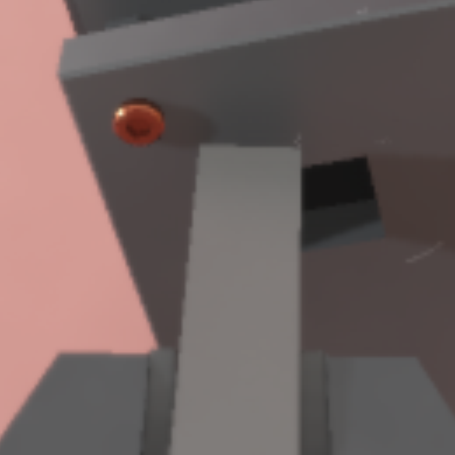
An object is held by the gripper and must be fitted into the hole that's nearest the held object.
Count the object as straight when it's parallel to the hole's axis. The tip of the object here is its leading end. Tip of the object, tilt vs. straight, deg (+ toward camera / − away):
-3.1°

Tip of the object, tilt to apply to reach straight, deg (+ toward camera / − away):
3.1°

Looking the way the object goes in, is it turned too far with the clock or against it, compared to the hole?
With it

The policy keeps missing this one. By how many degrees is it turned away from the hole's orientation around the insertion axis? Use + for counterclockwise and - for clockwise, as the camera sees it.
-14.3°

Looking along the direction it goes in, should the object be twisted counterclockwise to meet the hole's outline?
Yes.

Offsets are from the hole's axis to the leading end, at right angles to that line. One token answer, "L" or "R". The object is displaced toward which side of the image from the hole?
L

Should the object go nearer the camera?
No

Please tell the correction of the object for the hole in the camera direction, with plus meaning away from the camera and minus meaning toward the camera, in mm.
+4.9 mm

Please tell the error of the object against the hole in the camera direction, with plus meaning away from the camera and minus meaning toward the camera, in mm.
-4.9 mm
